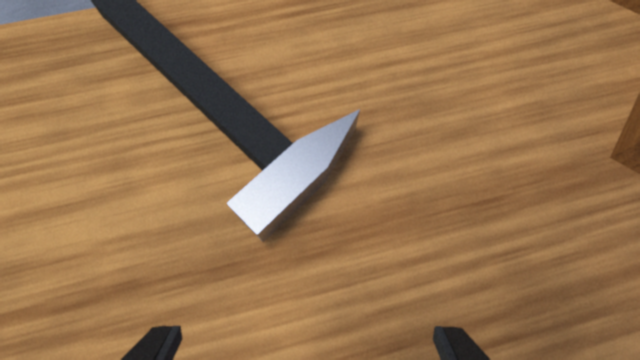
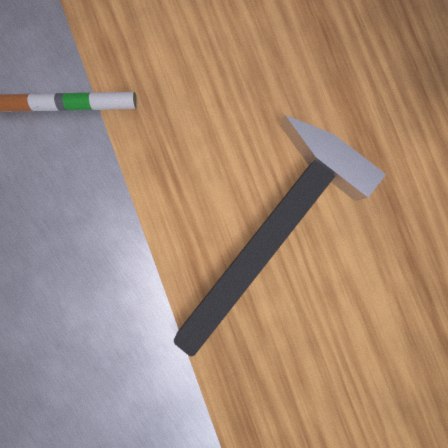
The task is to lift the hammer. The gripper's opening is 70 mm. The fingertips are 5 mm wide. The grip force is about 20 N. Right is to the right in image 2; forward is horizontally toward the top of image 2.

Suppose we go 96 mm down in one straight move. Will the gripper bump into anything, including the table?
No.
